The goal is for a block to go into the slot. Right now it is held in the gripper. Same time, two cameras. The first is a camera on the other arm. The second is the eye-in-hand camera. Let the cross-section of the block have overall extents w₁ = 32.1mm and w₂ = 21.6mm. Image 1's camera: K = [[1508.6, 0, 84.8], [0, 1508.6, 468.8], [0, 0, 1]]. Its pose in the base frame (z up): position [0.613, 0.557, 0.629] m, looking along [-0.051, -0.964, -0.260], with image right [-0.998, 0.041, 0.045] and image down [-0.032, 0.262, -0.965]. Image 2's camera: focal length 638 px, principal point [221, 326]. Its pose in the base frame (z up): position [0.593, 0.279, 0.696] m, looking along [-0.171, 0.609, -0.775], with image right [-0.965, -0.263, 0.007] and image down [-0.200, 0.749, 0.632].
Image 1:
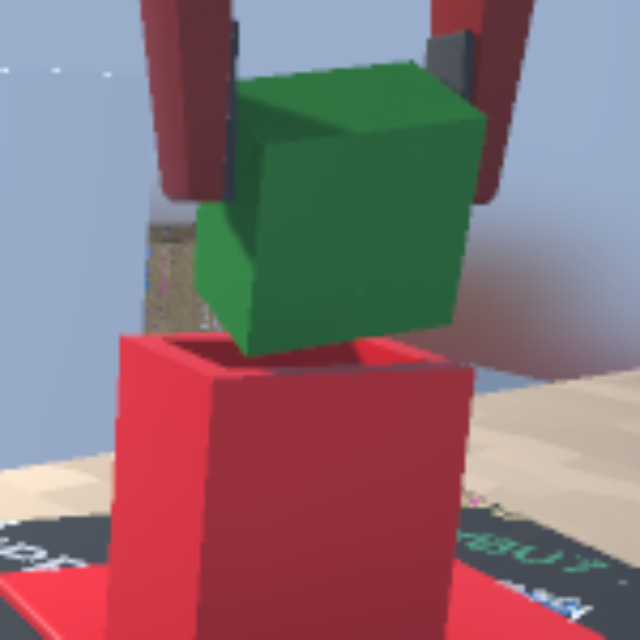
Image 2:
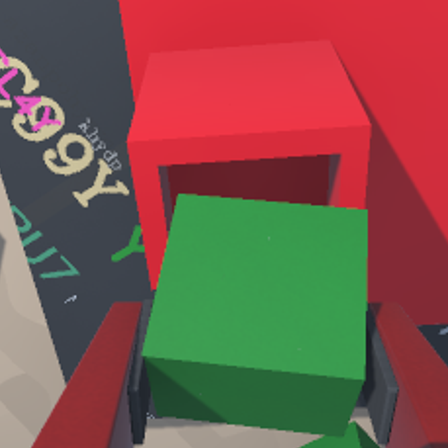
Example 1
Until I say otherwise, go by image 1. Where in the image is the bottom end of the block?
[319, 305]
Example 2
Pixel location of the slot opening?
[293, 351]
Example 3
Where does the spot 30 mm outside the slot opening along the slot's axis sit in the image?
[309, 146]
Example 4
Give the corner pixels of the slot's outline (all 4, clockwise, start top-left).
[162, 340], [349, 335], [428, 362], [228, 369]
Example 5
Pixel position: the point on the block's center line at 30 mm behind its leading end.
[341, 113]
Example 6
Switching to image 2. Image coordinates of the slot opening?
[251, 215]
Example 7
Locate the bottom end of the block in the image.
[269, 242]
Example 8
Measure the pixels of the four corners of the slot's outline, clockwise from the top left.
[157, 165], [341, 153], [336, 259], [172, 269]
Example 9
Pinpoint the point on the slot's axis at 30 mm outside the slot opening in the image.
[260, 311]
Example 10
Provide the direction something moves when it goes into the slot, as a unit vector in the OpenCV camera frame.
[-0.01, -0.63, 0.77]
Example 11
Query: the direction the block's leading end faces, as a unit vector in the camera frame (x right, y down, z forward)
[0.13, -0.85, 0.52]
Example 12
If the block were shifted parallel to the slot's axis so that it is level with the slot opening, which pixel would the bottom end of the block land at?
[266, 222]
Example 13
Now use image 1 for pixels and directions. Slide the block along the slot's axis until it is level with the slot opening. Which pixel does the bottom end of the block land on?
[315, 352]
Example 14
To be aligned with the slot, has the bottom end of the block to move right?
No
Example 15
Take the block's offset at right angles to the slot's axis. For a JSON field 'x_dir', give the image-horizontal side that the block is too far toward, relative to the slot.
right
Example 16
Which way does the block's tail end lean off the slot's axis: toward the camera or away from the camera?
Toward
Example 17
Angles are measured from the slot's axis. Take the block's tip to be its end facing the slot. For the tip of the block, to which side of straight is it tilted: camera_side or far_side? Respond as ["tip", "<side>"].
["tip", "far_side"]
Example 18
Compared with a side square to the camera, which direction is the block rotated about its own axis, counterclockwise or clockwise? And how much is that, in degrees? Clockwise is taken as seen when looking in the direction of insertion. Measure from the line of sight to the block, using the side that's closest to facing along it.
Counterclockwise, 27°
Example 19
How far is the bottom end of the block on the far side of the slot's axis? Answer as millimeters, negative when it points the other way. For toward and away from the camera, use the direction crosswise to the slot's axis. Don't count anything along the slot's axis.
-0.1
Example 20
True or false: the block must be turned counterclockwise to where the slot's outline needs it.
True
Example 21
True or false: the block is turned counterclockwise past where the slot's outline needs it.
False
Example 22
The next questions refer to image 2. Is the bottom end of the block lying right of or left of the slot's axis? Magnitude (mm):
Right, 2.7 mm
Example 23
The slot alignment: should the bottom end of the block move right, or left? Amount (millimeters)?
Left, 2.7 mm
